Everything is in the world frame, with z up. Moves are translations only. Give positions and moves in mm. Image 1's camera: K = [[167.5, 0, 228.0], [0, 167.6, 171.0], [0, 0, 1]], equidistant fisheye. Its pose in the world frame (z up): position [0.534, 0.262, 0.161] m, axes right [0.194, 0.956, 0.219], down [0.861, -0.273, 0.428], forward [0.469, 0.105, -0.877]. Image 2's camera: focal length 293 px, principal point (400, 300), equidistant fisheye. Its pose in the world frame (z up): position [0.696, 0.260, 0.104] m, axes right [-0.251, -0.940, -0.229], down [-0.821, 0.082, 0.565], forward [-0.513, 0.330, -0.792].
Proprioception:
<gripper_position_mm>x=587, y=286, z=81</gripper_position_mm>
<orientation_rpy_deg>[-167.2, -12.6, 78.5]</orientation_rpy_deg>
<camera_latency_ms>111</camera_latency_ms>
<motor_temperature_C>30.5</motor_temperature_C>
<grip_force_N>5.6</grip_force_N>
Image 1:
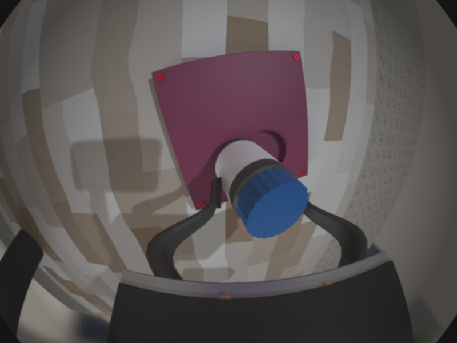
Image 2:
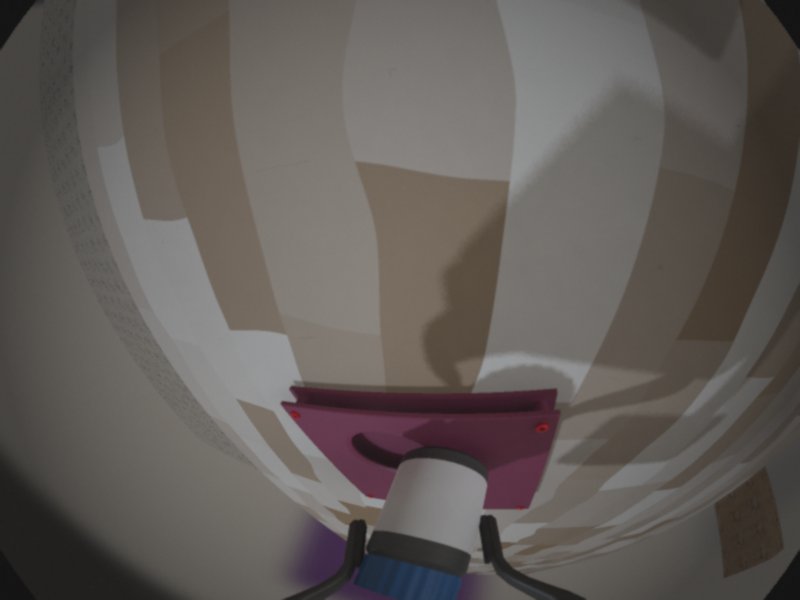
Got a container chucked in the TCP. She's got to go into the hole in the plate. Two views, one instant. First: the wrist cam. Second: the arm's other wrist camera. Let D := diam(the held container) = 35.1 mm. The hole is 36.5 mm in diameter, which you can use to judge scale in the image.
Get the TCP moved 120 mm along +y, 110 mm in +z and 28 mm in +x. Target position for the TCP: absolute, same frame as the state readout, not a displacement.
x=615, y=406, z=191
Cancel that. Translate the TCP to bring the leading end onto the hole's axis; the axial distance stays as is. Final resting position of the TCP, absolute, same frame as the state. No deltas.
x=589, y=309, z=81
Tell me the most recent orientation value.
[-167.2, -12.6, 78.5]
